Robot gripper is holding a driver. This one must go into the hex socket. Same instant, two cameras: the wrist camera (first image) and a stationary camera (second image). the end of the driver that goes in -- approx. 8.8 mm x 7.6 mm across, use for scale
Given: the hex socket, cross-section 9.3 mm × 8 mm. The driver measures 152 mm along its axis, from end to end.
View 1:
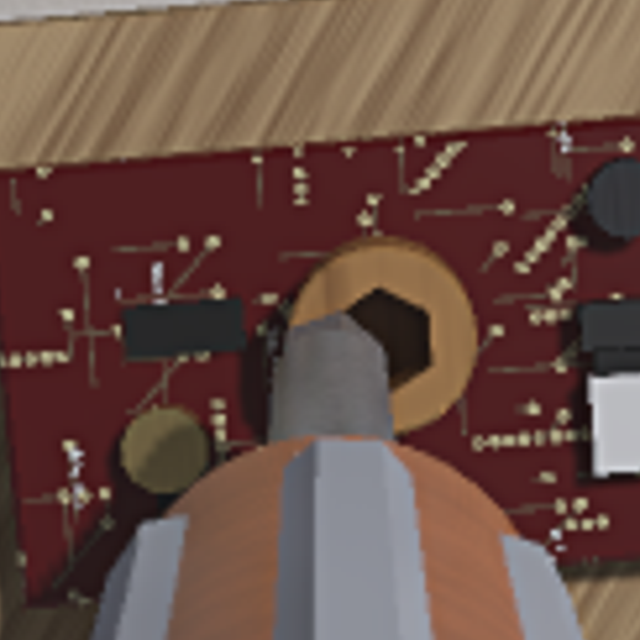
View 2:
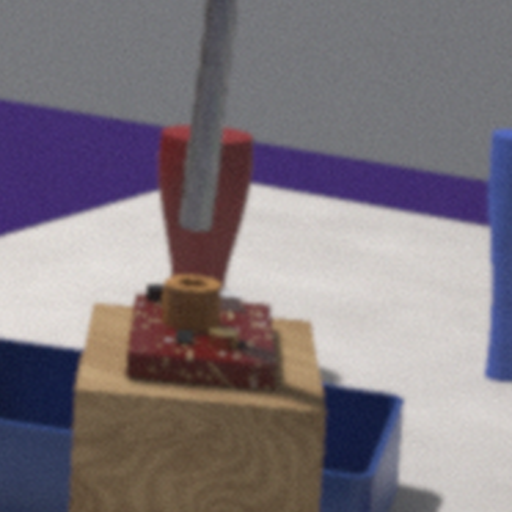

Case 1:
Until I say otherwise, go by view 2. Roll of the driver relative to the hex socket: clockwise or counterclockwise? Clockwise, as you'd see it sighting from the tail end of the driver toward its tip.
clockwise
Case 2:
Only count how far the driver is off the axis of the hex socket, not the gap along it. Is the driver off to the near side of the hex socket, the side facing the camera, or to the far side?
near
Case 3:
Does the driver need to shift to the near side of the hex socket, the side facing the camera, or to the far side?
far
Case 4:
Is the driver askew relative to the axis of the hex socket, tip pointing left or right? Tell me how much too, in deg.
left, 3 degrees
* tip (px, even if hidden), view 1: [330, 363]
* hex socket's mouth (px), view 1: [382, 342]
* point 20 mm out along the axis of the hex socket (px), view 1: [385, 371]
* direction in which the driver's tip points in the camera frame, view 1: [0.01, -0.21, 0.98]
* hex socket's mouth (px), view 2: [193, 282]
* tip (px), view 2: [194, 228]
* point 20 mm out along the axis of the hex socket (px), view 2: [197, 211]
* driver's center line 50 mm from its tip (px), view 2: [217, 46]
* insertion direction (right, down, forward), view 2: [-0.04, 0.99, 0.12]
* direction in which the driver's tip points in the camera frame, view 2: [-0.10, 0.99, 0.13]
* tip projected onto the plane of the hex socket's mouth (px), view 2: [191, 286]
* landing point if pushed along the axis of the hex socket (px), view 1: [331, 340]
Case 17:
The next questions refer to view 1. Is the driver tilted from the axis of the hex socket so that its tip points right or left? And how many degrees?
0 degrees
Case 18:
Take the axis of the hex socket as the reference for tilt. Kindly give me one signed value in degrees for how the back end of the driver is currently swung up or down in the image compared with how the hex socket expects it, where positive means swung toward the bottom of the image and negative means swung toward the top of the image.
+3°
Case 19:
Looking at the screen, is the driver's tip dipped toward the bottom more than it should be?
No
